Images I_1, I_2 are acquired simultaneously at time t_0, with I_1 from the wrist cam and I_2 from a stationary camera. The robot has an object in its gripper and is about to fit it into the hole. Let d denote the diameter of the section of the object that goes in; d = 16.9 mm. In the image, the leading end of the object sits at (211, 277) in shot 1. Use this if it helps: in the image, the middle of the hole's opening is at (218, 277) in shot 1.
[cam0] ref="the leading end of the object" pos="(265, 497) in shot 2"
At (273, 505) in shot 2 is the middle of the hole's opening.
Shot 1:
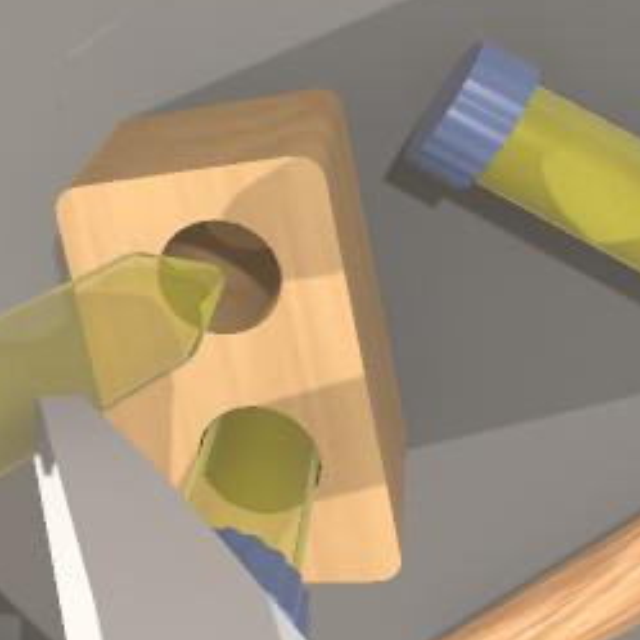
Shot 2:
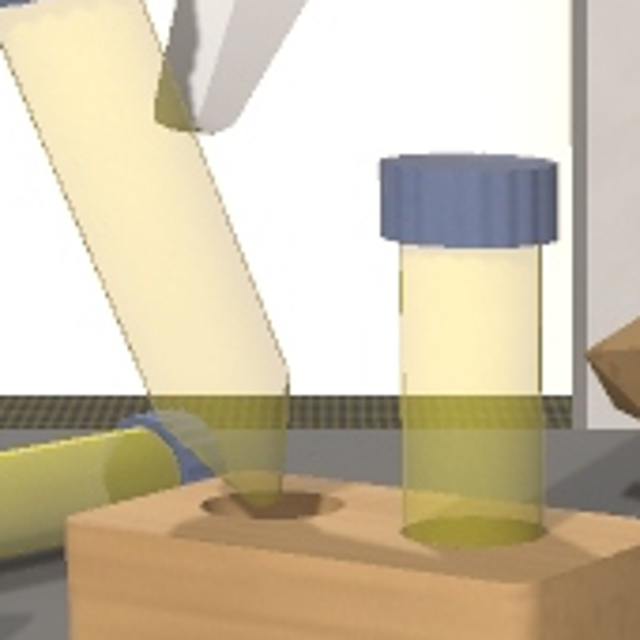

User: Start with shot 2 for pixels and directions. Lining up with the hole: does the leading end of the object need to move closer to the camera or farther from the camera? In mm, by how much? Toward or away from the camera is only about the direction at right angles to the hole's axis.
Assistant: 0 mm

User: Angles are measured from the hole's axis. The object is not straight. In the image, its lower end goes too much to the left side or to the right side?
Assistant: right

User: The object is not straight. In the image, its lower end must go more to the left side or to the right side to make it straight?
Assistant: left

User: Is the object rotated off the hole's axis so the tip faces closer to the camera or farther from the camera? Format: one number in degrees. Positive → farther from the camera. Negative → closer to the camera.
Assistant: 17

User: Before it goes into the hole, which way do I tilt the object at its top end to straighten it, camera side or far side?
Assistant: Far side

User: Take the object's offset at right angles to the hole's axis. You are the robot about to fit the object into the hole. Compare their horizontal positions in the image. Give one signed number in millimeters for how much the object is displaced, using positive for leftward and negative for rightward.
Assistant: +1 mm
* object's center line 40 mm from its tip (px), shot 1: (34, 373)
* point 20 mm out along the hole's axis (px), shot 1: (196, 333)
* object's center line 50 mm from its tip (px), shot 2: (119, 140)
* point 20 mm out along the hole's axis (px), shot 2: (268, 347)
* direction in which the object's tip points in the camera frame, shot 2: [0.21, 0.79, 0.58]
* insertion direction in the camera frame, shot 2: [-0.03, 0.96, 0.27]
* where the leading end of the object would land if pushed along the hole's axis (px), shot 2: (266, 505)
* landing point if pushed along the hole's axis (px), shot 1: (212, 275)

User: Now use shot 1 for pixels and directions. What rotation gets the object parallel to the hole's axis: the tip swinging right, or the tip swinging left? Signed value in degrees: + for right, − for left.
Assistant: -23

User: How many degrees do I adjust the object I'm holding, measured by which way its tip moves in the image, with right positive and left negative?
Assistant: -23°
